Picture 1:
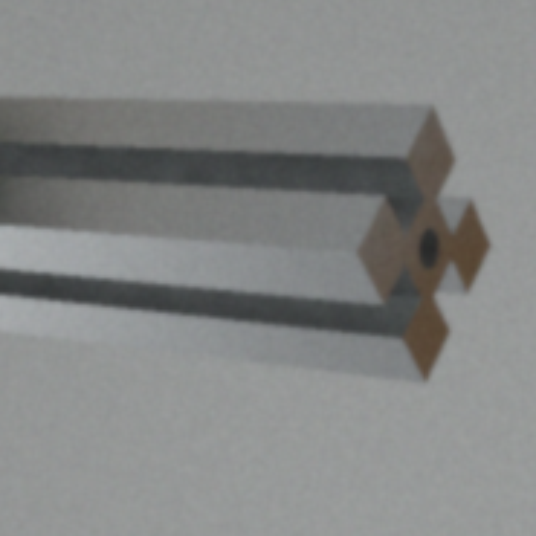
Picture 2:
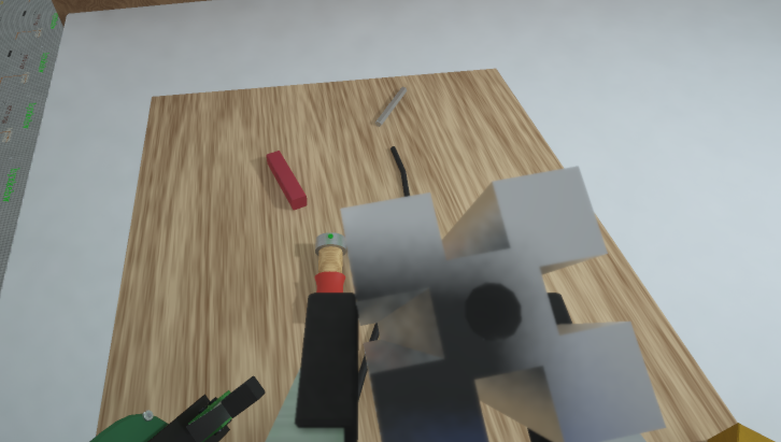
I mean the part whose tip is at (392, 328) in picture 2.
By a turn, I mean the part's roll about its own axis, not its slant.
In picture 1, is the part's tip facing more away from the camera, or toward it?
toward
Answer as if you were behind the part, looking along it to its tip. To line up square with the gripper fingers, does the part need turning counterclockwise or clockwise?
clockwise
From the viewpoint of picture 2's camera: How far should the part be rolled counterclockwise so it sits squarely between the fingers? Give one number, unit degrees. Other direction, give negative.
-11
